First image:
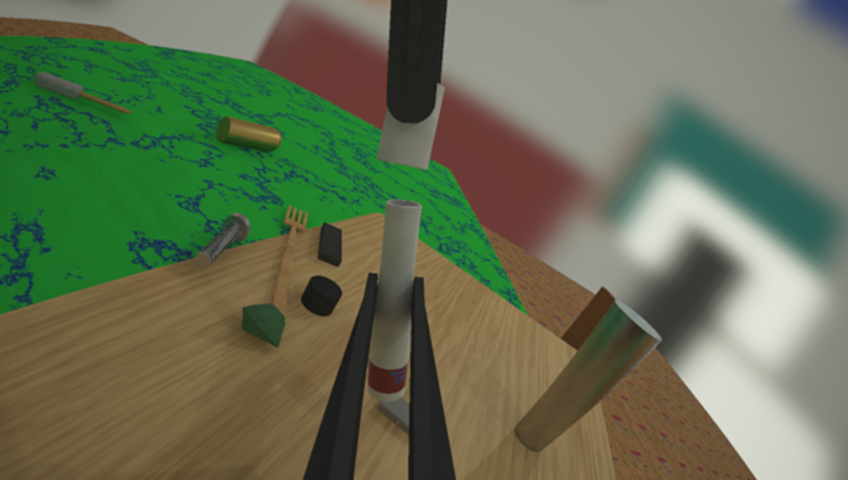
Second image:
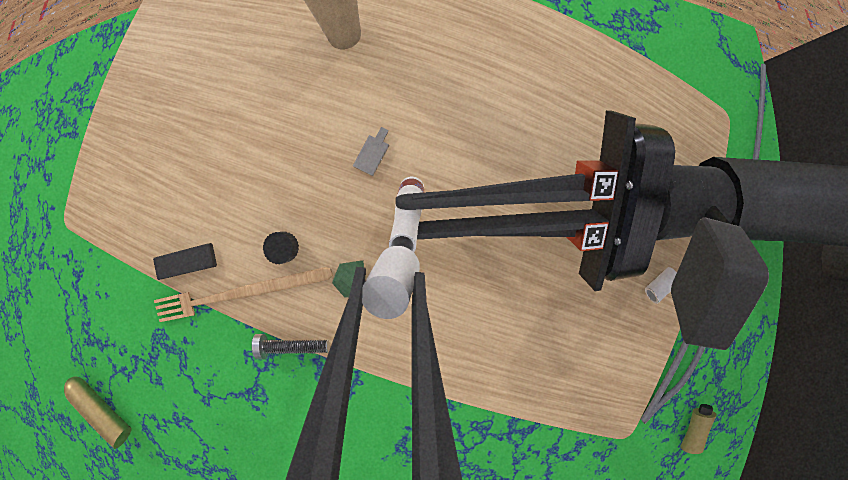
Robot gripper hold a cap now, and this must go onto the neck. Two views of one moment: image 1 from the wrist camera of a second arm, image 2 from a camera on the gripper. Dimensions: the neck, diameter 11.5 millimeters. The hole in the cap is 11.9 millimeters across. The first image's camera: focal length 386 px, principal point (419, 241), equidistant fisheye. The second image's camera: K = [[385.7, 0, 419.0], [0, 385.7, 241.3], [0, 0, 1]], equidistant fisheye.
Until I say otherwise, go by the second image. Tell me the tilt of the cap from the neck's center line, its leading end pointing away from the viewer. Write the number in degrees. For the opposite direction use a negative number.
5

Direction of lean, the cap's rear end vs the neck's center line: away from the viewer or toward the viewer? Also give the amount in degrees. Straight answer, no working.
5 degrees toward

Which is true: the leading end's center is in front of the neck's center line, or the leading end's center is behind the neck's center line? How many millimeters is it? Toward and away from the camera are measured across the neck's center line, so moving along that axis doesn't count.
2.0 mm behind

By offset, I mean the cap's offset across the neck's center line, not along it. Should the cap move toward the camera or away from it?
toward

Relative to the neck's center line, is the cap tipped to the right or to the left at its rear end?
left

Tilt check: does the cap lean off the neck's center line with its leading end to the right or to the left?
right

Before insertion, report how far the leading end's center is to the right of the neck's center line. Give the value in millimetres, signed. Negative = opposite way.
-0.1
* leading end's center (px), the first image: (401, 164)
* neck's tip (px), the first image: (403, 203)
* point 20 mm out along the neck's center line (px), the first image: (410, 141)
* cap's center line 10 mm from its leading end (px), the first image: (408, 133)
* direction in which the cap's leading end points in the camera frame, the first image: [-0.21, 0.96, 0.19]
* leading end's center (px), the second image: (399, 264)
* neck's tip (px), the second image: (402, 246)
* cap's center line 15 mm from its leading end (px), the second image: (391, 282)
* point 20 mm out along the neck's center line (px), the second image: (398, 270)
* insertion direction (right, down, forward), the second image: [0.04, -0.45, 0.89]
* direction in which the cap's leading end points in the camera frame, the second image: [0.13, -0.35, 0.93]
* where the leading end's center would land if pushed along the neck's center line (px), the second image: (401, 250)
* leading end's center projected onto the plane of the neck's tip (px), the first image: (397, 202)

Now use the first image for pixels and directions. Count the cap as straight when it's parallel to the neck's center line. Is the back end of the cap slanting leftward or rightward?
It slants rightward.

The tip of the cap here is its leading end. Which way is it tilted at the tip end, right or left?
left
